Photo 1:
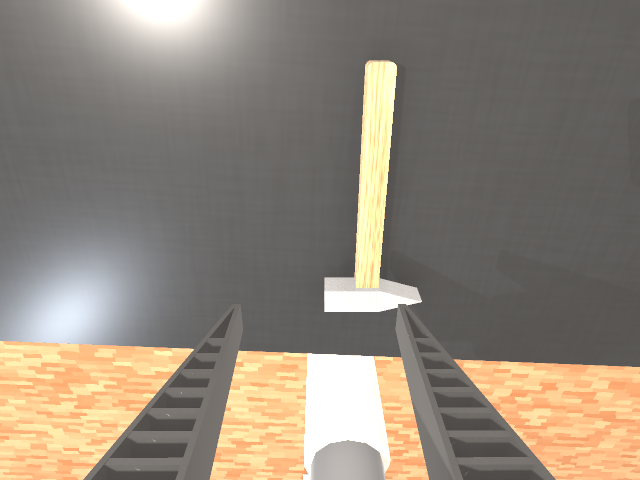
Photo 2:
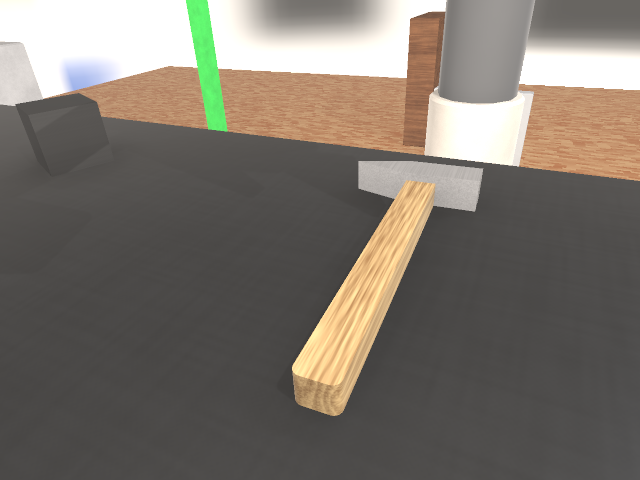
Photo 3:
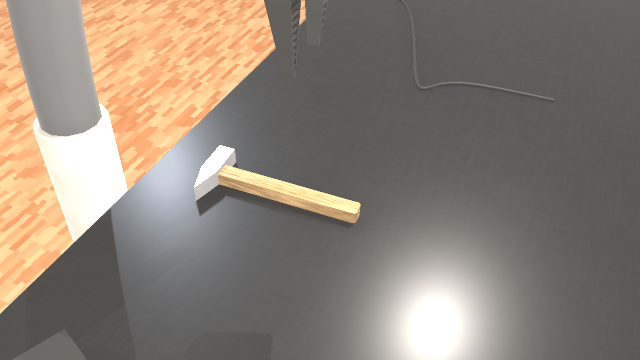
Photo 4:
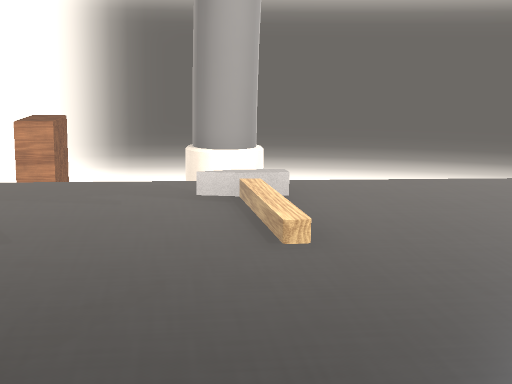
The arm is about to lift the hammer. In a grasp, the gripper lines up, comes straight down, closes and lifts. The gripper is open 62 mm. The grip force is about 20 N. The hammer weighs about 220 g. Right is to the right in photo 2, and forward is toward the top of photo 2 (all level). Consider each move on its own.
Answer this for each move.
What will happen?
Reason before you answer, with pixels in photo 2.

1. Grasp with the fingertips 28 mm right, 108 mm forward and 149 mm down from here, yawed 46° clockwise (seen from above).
Open fingertips: (435, 163) and (495, 197)
Their height above the table: 8 mm
Way in: clear.
The fingers overlap it by 12 mm from their tips.
They only catch its edge, so the first finger pushes it aside.
Answer: A finger catches its edge, and pushes it aside.

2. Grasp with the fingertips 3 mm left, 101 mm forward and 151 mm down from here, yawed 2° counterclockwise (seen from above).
Open fingertips: (371, 182) and (467, 193)
Their height above the table: 7 mm
Way in: a finger hits the hammer at (472, 177).
Answer: A finger hits the hammer on the way in.

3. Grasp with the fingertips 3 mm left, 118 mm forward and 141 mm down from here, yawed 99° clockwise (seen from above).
Open fingertips: (395, 180) and (430, 149)
Their height above the table: 16 mm
Way in: clear.
The fingers overlap it by 4 mm from their tips.
Width at the pads: 19 mm
Once gripped, the pads press on it head-on.
Weight: about 220 g
Center of mass: (423, 191), 19 mm horizontally from the middle of where it's gripped
The pads can hold that.
Answer: It's held firmly, and lifts cleanly.
